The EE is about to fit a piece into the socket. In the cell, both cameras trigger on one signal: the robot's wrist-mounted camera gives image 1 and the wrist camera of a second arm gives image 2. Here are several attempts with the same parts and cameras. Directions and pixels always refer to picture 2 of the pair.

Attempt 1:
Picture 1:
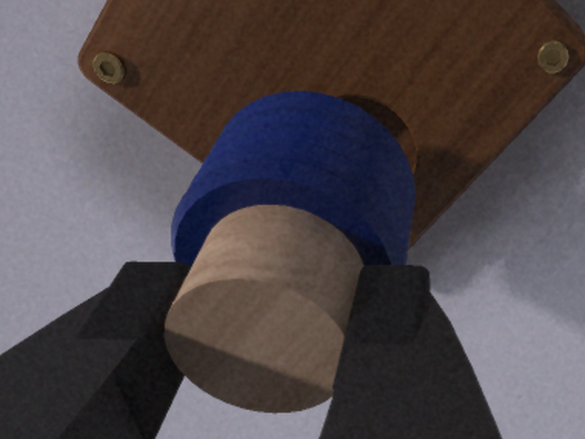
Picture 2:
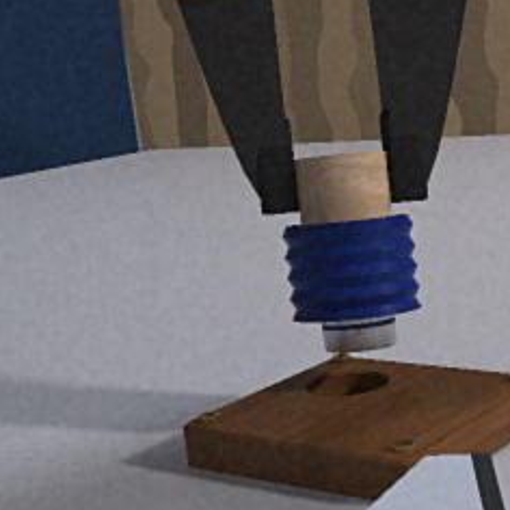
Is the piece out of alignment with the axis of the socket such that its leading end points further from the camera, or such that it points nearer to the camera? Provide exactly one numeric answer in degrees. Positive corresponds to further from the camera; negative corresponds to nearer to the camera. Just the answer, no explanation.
-7
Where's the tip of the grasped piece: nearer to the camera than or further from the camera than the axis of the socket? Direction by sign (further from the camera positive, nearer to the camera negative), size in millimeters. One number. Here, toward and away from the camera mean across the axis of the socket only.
-2.1

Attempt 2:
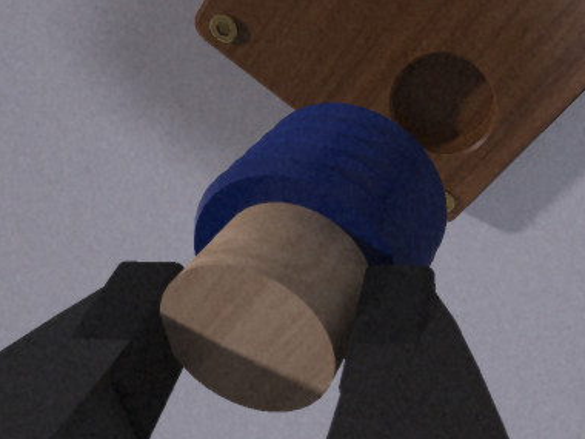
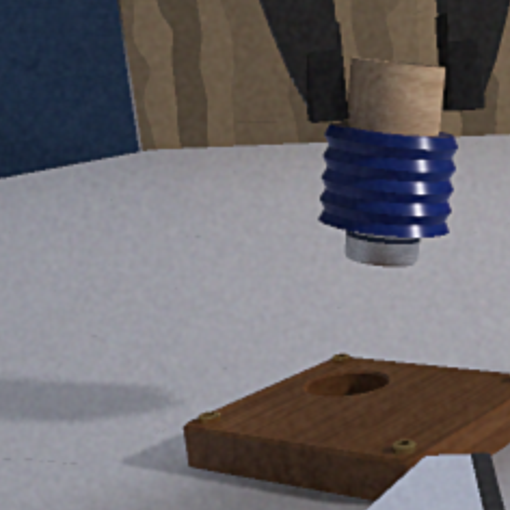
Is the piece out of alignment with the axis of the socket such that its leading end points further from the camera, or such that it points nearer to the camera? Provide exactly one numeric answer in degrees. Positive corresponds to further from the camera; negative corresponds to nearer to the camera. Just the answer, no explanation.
1
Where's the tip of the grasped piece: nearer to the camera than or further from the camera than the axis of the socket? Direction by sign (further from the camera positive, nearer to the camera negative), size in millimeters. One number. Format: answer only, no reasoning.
1.6

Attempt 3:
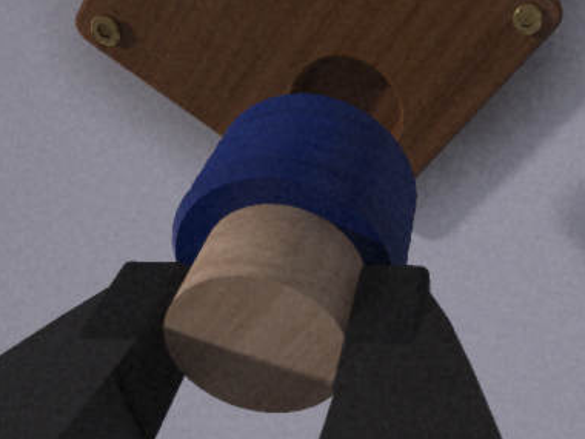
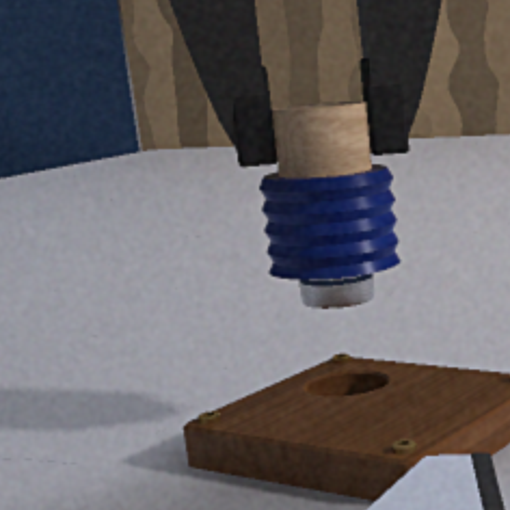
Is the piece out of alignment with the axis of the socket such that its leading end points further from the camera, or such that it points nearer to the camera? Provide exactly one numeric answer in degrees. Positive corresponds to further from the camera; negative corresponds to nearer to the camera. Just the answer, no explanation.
0
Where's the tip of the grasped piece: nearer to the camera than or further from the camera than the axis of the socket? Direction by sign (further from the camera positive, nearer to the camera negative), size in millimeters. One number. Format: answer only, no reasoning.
0.0

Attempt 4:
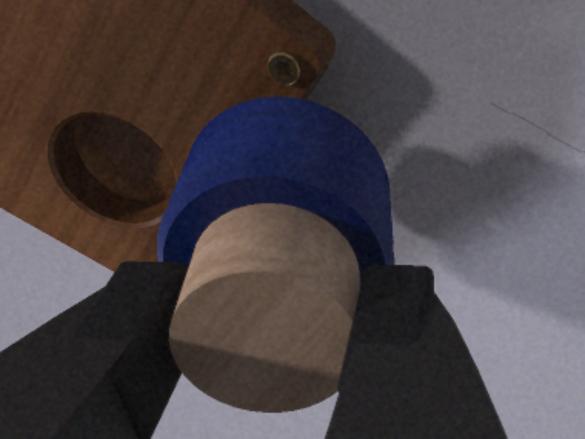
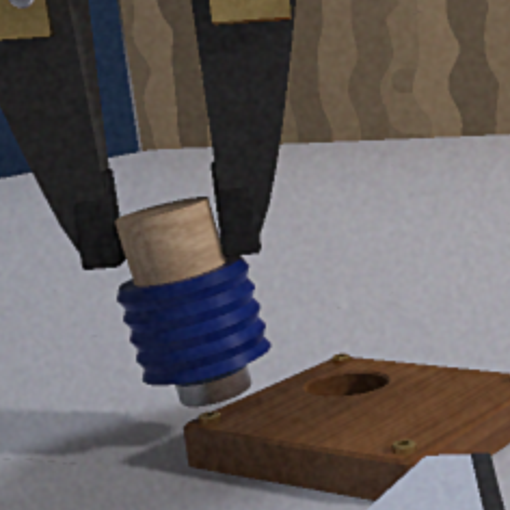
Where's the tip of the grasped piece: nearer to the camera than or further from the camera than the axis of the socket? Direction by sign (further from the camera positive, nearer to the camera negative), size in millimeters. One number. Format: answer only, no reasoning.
-0.9

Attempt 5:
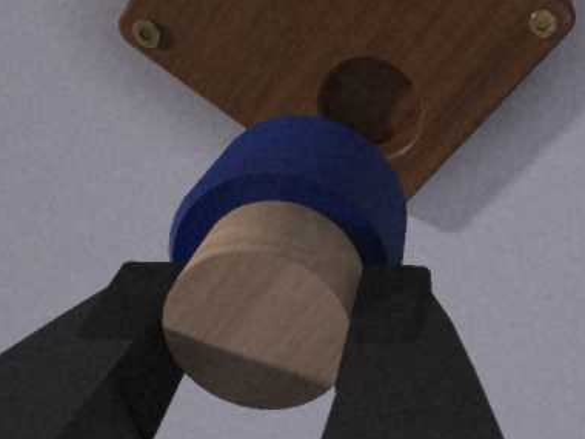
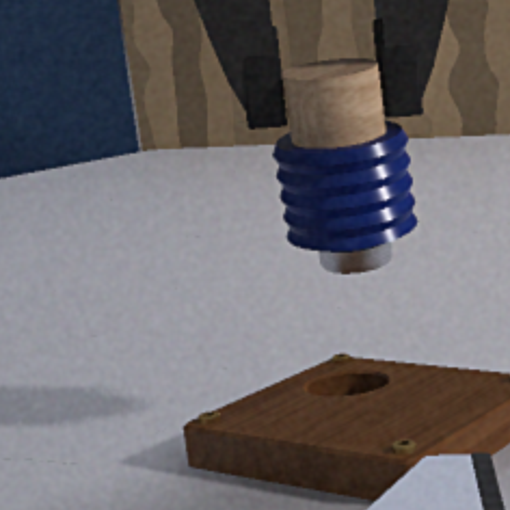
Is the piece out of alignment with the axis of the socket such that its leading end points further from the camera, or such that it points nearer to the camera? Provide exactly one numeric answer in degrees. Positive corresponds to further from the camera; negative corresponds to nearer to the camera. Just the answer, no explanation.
10
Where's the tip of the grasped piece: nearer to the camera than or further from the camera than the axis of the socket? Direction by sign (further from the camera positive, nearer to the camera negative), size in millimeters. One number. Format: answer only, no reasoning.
2.8
